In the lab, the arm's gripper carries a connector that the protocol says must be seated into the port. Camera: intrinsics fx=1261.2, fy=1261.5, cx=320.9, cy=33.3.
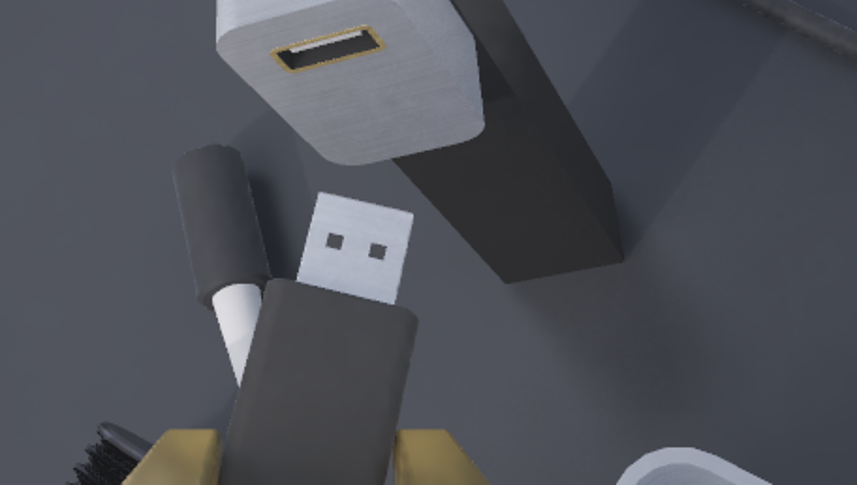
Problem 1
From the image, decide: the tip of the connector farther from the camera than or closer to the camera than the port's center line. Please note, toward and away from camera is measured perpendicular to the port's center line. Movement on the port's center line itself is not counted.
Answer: Farther
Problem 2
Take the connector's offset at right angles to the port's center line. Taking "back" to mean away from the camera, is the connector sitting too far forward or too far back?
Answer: too far back
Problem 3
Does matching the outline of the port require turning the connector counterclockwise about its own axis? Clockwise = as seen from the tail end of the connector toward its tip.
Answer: Yes
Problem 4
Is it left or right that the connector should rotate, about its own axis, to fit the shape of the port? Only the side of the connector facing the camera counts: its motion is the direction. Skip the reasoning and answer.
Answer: Left
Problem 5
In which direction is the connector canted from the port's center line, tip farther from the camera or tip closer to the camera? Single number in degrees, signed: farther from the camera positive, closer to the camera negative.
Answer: -8
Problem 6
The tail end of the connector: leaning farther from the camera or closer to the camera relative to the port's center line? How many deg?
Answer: 8° farther
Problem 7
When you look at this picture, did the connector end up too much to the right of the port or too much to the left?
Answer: right
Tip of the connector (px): (366, 207)
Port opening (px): (327, 49)
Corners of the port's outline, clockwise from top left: (275, 52), (365, 28), (380, 47), (291, 70)
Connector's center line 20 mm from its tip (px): (328, 367)
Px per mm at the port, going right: 7.9
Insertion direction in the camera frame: [-0.04, -0.85, 0.53]
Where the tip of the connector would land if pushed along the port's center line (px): (358, 79)
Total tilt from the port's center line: 18°
